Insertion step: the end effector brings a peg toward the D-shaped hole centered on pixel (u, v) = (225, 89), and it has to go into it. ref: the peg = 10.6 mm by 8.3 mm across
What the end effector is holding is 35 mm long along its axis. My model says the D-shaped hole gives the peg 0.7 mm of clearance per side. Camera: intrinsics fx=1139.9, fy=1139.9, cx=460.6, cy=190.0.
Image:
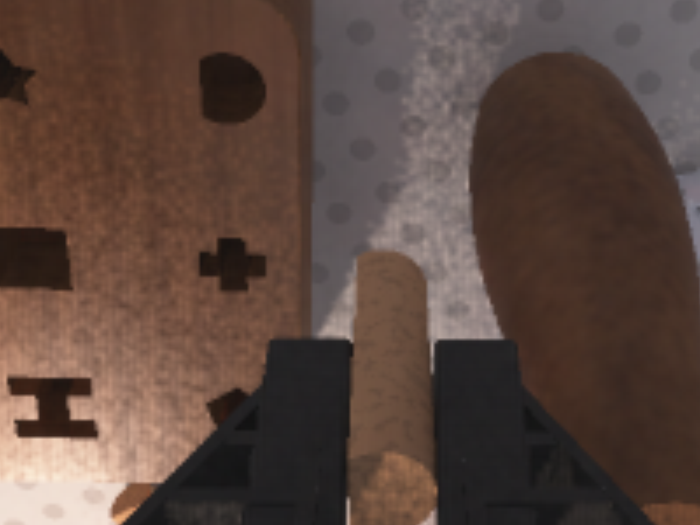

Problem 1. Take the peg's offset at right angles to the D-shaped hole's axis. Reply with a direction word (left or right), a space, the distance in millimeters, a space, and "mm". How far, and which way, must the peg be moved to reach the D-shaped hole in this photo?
left 24 mm
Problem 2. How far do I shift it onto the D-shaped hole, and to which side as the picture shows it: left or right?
24 mm to the left
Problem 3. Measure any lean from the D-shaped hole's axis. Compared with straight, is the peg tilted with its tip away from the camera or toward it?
It's tilted with its tip away from the camera.
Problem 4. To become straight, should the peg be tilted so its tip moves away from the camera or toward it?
It should be tilted so its tip moves toward the camera.
